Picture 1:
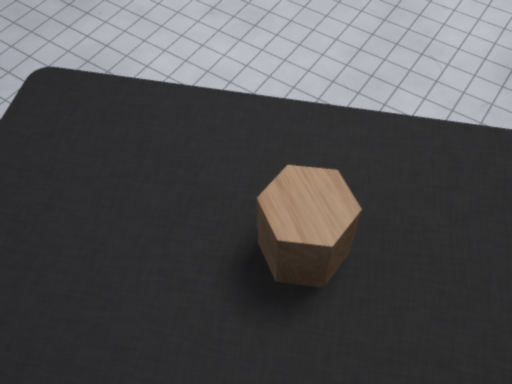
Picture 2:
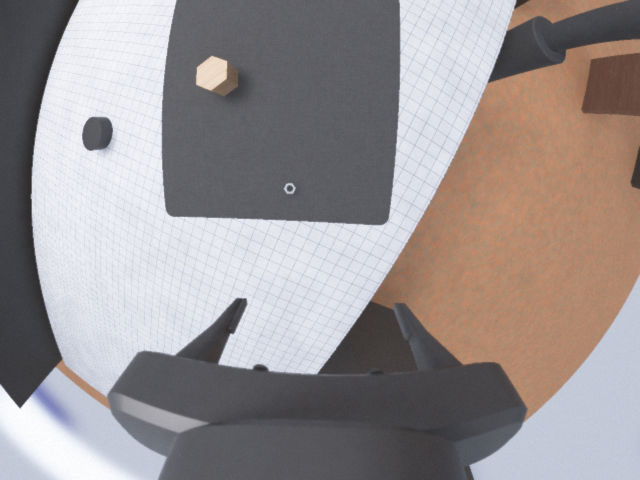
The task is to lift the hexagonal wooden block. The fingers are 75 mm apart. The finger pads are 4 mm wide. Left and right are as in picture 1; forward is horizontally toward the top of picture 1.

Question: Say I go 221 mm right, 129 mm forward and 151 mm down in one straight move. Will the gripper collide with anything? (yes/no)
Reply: no
